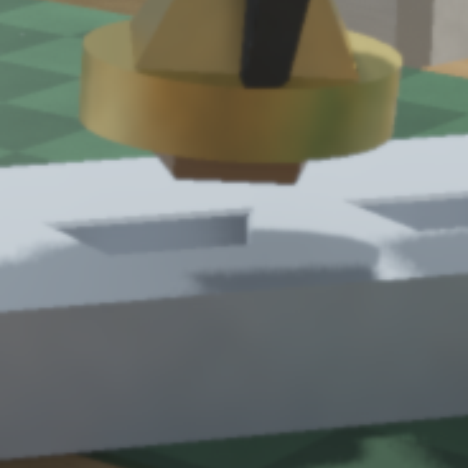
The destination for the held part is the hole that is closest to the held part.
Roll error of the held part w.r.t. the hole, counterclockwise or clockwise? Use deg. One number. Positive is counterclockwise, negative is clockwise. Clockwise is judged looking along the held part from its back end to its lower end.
-12
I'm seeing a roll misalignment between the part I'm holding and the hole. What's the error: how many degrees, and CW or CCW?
12° CW
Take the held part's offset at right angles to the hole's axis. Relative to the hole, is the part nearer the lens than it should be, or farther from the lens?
Nearer
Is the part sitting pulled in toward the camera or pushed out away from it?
Pulled in toward the camera, 5 mm.
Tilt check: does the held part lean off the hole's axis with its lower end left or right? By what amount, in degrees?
4° left
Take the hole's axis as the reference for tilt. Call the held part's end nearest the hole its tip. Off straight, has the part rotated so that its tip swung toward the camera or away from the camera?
Away from the camera
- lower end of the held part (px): (231,163)
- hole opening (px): (164,232)
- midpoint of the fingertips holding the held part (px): (235,50)
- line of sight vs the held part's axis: 64°
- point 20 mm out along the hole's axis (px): (165,127)
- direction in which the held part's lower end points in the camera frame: [-0.07, 0.79, 0.61]
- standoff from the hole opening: 0.015 m
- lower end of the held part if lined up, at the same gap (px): (165,155)
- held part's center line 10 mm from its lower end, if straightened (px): (232,109)
